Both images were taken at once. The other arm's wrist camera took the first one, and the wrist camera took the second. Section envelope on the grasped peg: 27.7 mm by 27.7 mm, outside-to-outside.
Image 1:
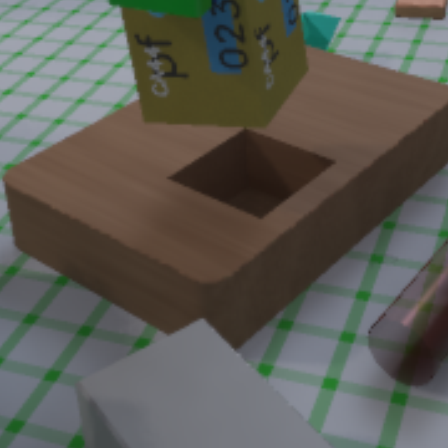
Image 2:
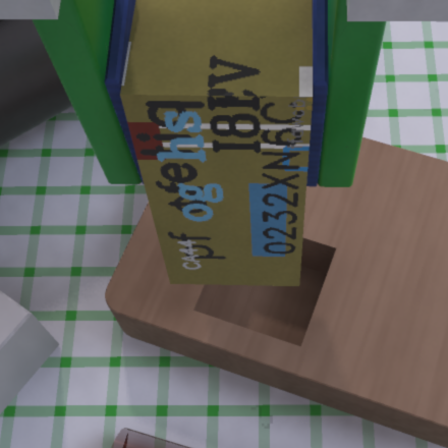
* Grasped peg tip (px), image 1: [228, 95]
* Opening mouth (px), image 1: [252, 169]
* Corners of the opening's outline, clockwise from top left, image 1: [166, 178], [245, 128], [337, 161], [261, 219]
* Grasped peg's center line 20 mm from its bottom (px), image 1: [214, 10]
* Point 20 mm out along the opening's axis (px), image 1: [247, 92]
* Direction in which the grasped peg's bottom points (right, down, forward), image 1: [0.15, 0.93, 0.33]
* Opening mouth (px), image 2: [266, 278]
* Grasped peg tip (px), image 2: [237, 230]
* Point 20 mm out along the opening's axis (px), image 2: [264, 242]
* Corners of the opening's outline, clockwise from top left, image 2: [233, 215], [336, 248], [300, 346], [193, 310]
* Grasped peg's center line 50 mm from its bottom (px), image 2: [224, 59]
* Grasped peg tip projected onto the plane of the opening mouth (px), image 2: [242, 271]
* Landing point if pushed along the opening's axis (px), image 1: [235, 182]
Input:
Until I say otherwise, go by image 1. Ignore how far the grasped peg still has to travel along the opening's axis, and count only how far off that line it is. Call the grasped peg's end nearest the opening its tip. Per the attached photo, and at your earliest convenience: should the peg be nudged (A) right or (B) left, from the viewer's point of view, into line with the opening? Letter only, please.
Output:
A
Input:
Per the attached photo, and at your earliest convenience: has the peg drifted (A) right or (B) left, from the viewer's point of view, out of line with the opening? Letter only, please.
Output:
B
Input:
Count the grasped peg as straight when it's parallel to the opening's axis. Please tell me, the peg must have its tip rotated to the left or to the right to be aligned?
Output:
To the left.
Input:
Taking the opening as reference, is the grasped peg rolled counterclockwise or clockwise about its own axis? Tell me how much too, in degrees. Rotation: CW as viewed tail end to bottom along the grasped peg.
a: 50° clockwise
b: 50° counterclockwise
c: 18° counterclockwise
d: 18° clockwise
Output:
c
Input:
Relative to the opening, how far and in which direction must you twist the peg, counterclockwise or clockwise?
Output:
Twist it 18° clockwise.
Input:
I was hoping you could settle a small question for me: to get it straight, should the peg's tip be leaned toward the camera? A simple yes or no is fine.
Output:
No
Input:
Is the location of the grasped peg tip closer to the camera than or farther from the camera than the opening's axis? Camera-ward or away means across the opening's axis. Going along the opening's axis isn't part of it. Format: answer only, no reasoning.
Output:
Closer
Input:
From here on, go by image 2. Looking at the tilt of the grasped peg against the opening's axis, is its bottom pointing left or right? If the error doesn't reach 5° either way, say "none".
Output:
none
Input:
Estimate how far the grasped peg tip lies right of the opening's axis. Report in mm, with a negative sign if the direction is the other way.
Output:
-5.9
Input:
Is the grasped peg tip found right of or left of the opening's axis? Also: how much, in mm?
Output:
Left, 5.9 mm
